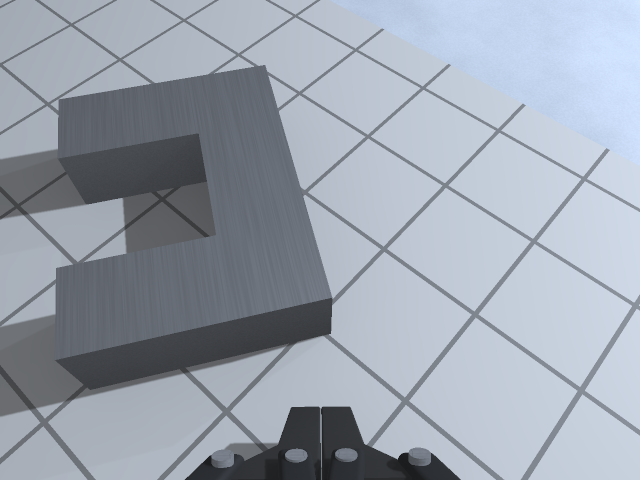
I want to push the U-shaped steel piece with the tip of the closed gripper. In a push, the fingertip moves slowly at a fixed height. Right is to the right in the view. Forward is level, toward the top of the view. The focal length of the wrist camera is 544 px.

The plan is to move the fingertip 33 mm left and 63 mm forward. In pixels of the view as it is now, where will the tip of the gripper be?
(218, 238)

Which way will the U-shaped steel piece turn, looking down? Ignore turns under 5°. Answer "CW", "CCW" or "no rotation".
no rotation

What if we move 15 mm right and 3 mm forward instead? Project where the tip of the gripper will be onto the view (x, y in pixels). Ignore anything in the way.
(376, 428)

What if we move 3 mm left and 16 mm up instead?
(306, 426)
